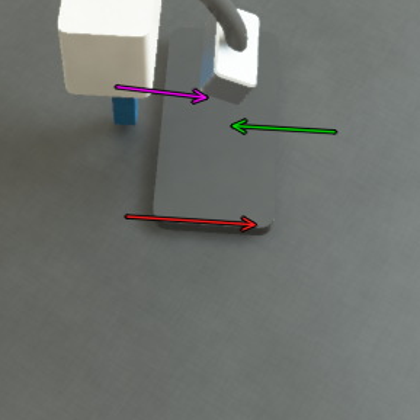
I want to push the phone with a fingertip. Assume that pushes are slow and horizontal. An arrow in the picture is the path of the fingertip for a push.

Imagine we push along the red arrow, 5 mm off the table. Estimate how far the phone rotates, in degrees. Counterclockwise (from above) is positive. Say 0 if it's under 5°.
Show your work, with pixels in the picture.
The push goes from (126, 216) to (254, 224).
In the picture, it goes mostly right.
The center of mass is at (218, 125).
The push's line passes below the center of mass.
Pushing right, below the center of mass, turns it counterclockwise.
Answer: 34
